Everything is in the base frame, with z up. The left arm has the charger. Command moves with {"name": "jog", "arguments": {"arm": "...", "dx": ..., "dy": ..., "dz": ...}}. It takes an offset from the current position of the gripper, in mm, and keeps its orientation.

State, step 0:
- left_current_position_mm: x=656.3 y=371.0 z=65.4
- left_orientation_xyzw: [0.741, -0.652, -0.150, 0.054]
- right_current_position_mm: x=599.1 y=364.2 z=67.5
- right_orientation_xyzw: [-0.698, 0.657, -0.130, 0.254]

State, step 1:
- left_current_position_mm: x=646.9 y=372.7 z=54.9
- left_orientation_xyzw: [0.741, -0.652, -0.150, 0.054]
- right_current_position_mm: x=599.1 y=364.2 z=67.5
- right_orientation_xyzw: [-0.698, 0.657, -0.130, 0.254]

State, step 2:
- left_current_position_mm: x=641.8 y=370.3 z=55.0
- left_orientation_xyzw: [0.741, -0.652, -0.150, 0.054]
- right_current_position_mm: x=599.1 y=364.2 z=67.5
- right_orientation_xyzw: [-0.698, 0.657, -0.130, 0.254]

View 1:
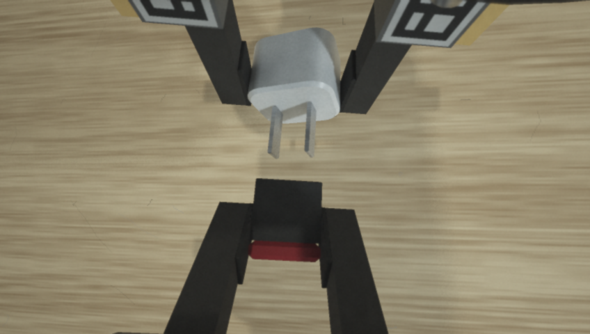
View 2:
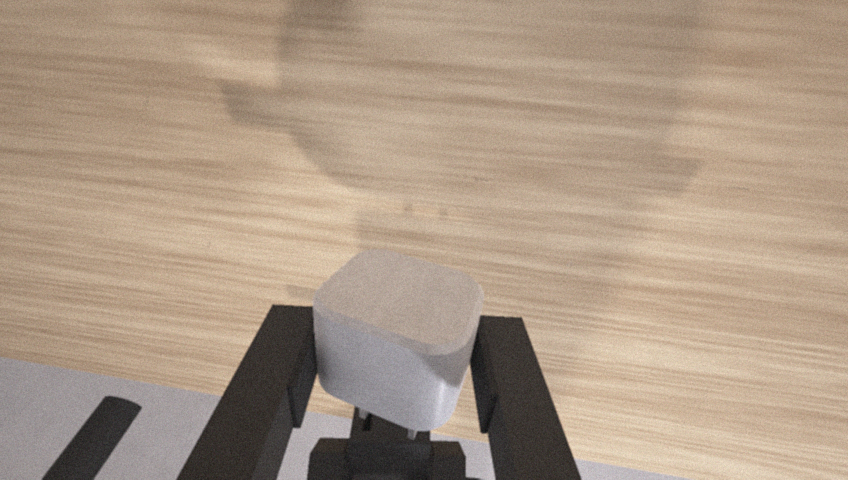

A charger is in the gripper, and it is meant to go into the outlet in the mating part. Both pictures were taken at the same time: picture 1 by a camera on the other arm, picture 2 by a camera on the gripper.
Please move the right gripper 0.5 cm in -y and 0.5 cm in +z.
{"name": "jog", "arguments": {"arm": "right", "dx": 0.0, "dy": -5.0, "dz": 5.0}}
